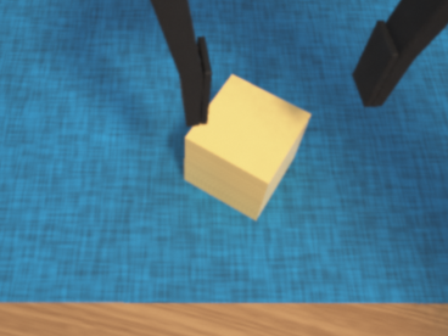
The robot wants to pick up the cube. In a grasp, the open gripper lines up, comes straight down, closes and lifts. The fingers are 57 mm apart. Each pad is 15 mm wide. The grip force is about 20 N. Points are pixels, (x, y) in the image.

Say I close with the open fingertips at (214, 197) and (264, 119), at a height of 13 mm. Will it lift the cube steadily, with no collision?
Yes.
